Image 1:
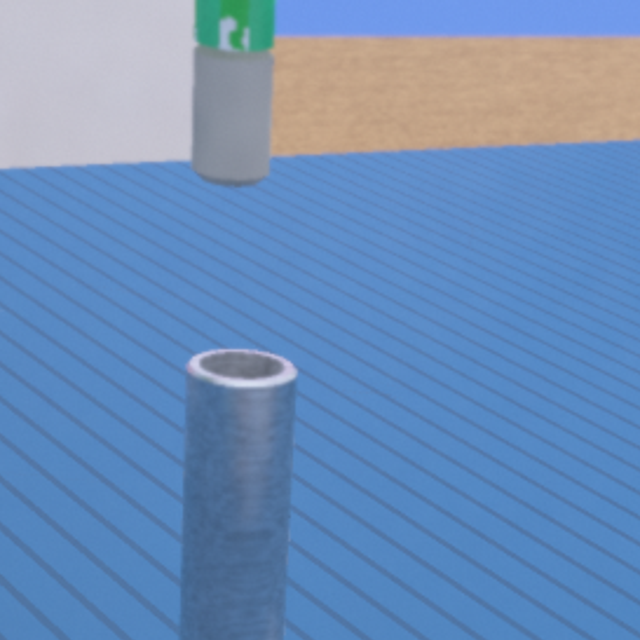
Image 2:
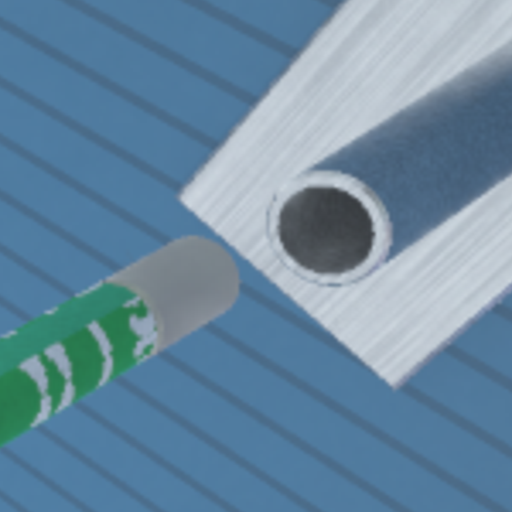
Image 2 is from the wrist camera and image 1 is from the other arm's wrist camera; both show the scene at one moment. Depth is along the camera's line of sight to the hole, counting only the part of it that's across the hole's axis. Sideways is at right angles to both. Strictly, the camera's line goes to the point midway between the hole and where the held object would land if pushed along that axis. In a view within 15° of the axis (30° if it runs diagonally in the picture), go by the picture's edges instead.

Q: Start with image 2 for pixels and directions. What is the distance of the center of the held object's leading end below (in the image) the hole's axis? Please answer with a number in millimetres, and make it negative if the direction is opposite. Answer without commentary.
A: -3
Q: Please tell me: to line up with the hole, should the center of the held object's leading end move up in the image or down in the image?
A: down
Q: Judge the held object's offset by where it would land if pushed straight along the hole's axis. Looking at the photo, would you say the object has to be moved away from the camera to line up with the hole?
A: Yes
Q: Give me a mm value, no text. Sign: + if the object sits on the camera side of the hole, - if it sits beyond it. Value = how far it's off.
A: 2
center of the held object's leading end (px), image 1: (230, 179)
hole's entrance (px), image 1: (242, 365)
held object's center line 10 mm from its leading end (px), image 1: (233, 82)
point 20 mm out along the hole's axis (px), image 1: (248, 186)
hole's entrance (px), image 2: (324, 230)
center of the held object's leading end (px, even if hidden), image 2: (203, 273)
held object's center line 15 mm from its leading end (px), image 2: (107, 329)
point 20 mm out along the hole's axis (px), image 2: (213, 305)
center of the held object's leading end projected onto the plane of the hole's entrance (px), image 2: (324, 195)
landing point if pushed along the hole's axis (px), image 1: (223, 373)
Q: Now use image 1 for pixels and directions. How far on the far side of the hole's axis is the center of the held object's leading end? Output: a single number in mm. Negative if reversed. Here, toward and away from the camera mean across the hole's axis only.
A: -3
